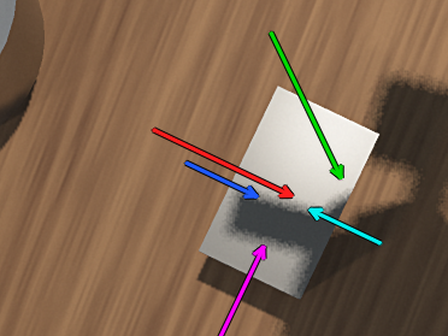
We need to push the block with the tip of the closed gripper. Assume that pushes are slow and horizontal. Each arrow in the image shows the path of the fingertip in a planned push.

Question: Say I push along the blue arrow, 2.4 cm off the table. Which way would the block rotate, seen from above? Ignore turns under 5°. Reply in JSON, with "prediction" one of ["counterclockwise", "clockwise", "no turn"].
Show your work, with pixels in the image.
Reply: The push goes from [186, 163] to [256, 196].
In the image, it goes mostly right.
The center of mass is at [288, 198].
The push's line passes below the center of mass.
Pushing right, below the center of mass, turns it counterclockwise.
Answer: {"prediction": "counterclockwise"}
